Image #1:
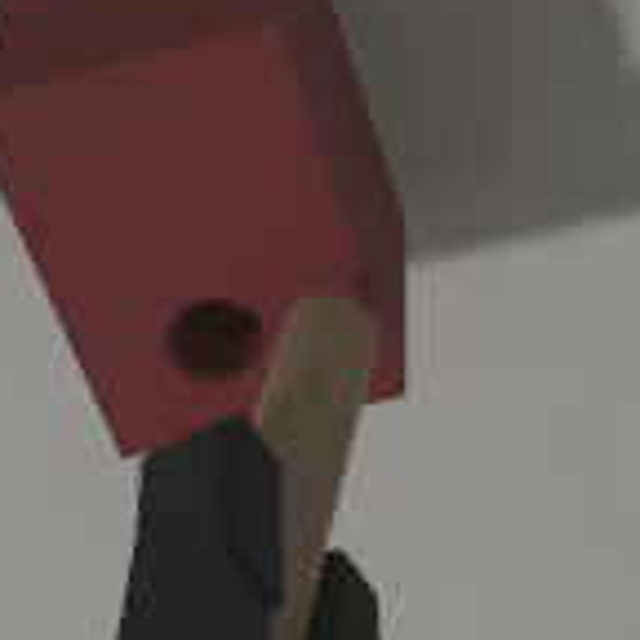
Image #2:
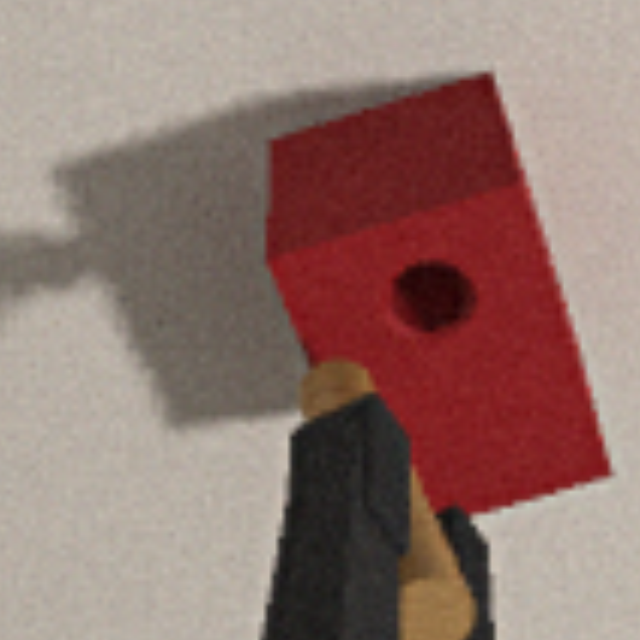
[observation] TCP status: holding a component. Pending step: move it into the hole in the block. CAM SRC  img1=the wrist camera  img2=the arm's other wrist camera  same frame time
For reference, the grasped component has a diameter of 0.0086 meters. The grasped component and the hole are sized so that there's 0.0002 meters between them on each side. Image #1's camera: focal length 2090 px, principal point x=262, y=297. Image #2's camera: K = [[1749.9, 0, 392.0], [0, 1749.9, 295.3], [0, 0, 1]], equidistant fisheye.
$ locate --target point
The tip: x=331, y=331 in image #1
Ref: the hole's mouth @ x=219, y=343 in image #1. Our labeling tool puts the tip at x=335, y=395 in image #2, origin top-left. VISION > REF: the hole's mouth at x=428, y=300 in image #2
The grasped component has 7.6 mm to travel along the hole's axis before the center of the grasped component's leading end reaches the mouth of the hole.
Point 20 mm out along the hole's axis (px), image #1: x=203, y=478
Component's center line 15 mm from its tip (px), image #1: x=298, y=449
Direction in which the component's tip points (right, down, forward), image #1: [0.21, -0.65, 0.73]
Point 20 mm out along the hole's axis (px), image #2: x=442, y=400
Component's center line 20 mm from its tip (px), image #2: x=371, y=483
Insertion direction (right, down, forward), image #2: [-0.05, -0.51, 0.86]
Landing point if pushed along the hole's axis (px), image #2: x=334, y=357
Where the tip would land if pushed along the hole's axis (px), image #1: x=333, y=283

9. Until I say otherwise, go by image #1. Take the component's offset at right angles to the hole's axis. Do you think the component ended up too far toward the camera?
Yes

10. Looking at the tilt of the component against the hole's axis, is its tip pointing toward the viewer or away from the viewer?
Toward

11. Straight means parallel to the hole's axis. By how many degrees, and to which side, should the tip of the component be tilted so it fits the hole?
9° to the left

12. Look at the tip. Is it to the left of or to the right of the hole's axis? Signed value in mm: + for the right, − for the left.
10.2

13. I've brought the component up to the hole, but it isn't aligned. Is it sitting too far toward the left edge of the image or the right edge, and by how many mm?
The right edge, 10.2 mm
